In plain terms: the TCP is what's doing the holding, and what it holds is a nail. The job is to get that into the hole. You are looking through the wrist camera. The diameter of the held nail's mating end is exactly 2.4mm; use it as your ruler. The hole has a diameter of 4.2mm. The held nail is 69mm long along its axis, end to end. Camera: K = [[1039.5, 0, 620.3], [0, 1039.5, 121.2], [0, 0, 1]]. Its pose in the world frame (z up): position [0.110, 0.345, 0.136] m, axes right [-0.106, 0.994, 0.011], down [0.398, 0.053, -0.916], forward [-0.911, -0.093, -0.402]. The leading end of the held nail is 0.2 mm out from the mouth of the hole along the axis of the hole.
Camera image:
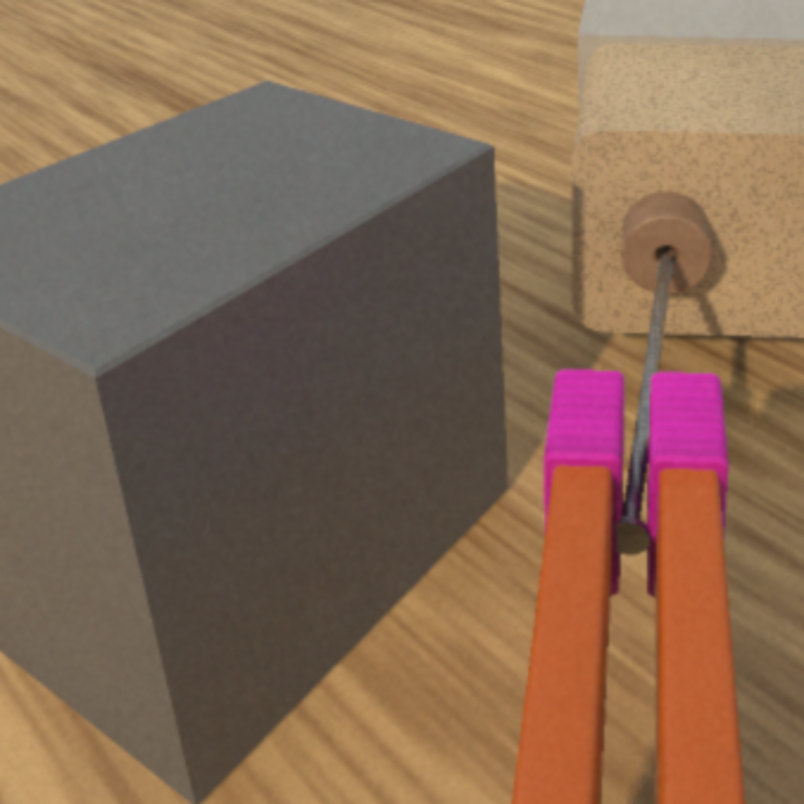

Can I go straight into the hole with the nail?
No. Tilt the nail's rear end 5° right, pivoting on its leading end. Move the nail 1 mm farther from the camera. Then push it straight in.
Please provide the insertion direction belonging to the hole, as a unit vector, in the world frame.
[-1.00, -0.08, 0.00]
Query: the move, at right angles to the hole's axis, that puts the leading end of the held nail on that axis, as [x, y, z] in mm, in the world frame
[0.0, -0.1, -1.0]
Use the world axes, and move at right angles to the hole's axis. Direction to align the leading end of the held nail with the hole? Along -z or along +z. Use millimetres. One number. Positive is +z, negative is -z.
-1
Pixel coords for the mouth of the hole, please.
(666, 256)
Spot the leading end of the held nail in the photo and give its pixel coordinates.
(667, 252)
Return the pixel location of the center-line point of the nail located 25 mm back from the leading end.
(656, 331)
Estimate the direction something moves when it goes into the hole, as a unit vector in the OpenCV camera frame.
[0.03, -0.40, 0.92]
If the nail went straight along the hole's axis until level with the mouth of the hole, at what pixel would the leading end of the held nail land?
(667, 251)
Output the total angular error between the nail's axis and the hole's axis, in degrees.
5
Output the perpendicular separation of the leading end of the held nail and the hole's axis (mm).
1
